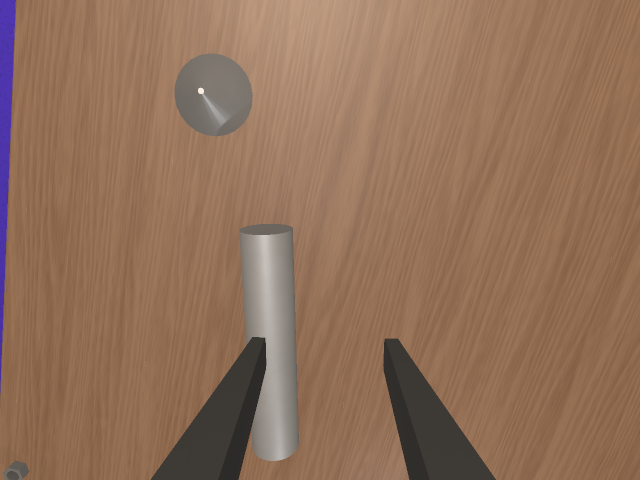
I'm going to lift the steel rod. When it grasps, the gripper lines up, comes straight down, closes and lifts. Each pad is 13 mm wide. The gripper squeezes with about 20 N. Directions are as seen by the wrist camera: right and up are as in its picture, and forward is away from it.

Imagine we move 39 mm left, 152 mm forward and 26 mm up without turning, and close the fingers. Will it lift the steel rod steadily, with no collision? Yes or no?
No

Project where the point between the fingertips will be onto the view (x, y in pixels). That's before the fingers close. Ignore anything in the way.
(270, 261)

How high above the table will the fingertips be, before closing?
13 mm
